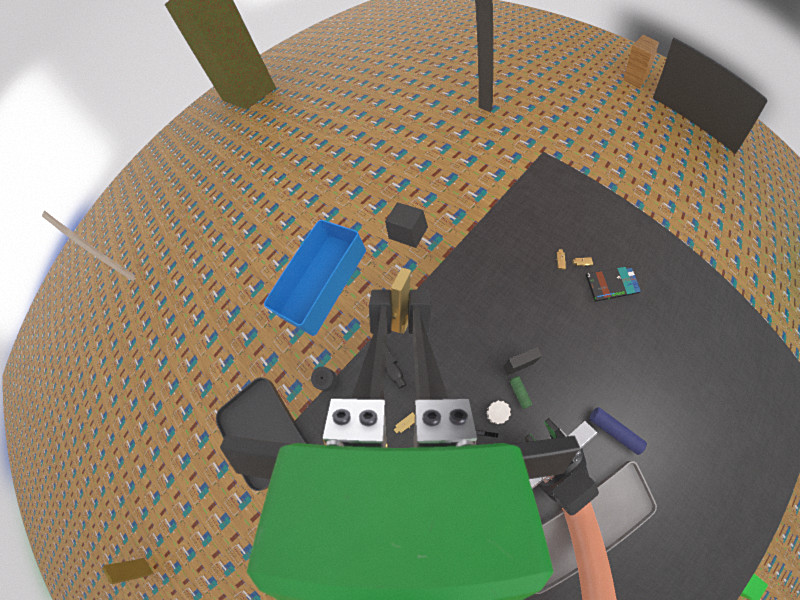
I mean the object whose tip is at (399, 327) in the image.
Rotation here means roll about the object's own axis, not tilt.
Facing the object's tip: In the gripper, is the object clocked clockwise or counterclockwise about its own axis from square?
Counterclockwise
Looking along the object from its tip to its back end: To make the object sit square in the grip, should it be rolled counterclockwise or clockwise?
Clockwise
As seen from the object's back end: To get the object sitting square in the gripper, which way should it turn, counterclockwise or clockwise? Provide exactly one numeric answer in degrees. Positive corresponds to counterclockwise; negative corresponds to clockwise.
20
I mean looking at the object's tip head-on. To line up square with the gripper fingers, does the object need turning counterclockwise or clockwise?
Clockwise
